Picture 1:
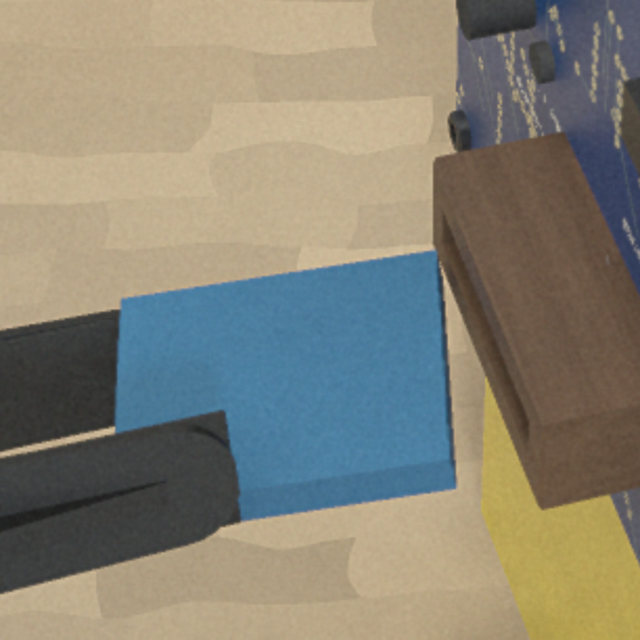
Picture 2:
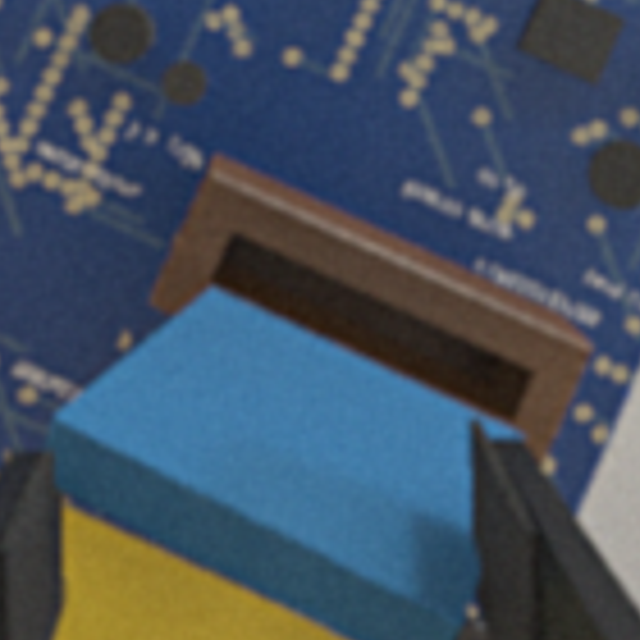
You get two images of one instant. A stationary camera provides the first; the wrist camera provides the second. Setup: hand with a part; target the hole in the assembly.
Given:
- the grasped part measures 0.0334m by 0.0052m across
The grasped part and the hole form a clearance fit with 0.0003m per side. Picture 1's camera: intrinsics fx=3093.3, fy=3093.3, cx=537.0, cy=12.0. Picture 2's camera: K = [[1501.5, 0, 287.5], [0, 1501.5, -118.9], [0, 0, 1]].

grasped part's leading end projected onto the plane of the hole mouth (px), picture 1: (483, 357)
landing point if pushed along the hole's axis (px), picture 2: (352, 371)
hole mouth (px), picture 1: (484, 329)
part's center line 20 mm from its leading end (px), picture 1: (278, 391)
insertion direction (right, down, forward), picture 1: [0.95, -0.18, 0.25]
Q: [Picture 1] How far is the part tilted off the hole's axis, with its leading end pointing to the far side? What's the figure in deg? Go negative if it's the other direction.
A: -16
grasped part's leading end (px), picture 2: (355, 382)
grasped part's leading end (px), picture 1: (446, 365)
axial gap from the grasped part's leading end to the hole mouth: 4.5 mm
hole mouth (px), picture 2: (372, 326)
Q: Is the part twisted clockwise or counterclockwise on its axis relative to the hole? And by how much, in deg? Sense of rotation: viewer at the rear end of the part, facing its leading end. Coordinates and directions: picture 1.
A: 3 deg counterclockwise
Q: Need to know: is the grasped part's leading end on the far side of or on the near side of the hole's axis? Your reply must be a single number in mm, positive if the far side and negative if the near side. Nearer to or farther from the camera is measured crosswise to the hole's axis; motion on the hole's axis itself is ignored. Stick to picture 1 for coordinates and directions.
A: +3.7
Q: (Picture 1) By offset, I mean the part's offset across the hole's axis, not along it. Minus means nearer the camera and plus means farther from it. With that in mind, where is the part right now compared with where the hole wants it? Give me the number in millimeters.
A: +3.7 mm
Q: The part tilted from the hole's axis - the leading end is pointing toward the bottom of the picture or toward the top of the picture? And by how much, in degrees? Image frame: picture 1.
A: 4 deg down
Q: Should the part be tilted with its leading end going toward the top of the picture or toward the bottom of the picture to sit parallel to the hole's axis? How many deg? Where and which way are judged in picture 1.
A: 4 deg up
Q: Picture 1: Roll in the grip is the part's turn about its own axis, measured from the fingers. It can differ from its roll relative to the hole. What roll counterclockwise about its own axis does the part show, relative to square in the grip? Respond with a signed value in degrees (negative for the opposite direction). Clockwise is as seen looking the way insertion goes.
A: -22
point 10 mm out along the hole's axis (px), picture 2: (379, 349)
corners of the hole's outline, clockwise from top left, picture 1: (442, 210), (529, 421), (527, 455), (442, 243)
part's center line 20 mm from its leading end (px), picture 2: (303, 455)
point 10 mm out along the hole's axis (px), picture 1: (401, 347)
